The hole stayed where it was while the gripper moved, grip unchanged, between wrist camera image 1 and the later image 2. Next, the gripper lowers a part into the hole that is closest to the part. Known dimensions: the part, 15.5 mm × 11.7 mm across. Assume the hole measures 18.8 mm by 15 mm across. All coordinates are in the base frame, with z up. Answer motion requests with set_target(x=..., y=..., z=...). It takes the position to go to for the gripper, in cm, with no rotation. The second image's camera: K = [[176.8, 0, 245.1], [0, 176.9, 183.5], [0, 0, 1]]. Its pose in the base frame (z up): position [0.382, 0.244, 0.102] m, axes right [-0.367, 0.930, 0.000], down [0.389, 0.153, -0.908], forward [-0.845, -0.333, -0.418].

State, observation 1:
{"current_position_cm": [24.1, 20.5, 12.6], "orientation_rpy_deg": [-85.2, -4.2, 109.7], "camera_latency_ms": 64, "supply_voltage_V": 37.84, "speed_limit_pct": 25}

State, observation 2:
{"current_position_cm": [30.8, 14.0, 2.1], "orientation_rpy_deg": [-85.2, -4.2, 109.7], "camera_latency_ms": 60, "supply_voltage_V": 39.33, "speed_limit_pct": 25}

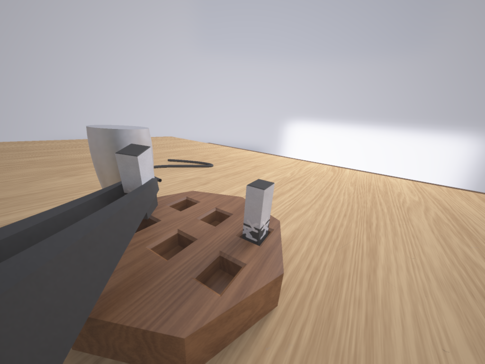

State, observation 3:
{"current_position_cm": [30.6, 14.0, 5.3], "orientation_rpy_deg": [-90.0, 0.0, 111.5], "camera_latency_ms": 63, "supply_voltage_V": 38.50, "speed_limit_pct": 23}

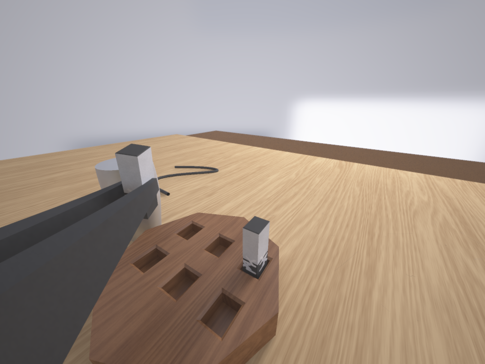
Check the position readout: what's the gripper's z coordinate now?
5.3
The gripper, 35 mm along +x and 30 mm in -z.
set_target(x=34.1, y=14.0, z=2.3)
